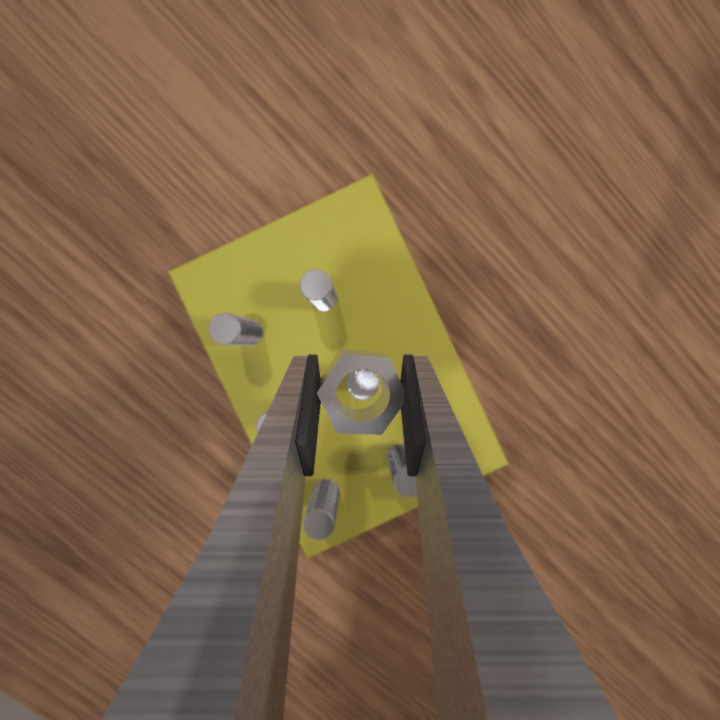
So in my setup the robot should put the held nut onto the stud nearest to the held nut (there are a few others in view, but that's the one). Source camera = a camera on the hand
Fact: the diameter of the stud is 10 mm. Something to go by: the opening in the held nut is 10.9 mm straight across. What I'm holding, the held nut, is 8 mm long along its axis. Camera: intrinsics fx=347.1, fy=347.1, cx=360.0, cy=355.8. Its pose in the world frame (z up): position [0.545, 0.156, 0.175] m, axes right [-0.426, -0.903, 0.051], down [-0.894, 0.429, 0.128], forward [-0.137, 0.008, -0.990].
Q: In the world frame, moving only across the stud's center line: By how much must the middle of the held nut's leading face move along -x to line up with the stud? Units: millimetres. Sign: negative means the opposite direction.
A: 2.7
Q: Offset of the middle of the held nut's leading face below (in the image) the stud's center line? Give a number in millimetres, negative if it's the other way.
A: -2.4
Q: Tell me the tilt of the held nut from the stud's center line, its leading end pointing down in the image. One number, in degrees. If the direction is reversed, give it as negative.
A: -7
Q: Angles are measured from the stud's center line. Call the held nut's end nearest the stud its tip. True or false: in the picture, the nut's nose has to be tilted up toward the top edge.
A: False
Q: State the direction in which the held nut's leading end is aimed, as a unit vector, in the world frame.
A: [0.05, 0.05, -1.00]
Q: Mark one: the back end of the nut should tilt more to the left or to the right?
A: left
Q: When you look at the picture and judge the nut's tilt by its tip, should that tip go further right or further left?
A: The tip should go further right.
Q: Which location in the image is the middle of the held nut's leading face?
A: [358, 385]
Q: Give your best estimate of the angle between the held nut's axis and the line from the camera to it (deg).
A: 15°
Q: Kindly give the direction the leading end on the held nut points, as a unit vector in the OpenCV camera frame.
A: [-0.12, -0.15, 0.98]
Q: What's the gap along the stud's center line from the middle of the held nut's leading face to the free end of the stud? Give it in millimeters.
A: Unclear when looking along the axis: probably 21 to 33 mm. A look from the side would help.
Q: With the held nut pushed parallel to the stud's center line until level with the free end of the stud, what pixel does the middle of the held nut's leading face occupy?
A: [358, 376]
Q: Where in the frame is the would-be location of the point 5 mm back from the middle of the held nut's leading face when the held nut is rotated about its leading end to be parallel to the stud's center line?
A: [358, 388]
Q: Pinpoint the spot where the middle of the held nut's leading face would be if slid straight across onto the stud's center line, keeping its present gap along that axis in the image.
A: [363, 396]
